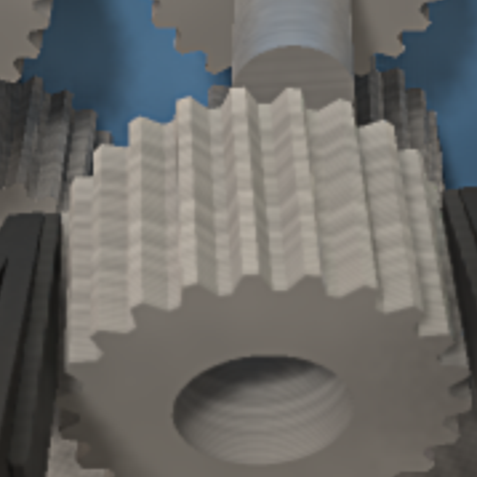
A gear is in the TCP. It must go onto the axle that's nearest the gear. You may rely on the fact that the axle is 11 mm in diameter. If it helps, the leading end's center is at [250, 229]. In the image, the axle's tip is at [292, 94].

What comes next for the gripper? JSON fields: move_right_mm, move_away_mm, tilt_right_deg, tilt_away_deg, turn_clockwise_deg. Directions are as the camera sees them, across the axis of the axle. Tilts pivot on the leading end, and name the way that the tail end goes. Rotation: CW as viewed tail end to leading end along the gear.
{"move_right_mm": 3.5, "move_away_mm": -0.8, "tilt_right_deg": -4, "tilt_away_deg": -2, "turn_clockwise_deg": 0}

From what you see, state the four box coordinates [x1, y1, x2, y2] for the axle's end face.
[231, 45, 354, 141]

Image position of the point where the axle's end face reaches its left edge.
[231, 94]

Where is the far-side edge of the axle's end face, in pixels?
[291, 141]

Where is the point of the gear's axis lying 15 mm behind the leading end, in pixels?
[260, 370]

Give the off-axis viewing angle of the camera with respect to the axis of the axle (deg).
40°

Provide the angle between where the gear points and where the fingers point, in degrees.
18°

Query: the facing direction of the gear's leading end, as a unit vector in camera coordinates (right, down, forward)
[-0.01, -0.76, 0.65]

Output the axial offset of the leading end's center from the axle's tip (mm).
16.5 mm

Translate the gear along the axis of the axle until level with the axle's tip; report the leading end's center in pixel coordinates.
[252, 101]

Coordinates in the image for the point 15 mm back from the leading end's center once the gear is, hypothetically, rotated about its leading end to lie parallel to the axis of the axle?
[246, 366]
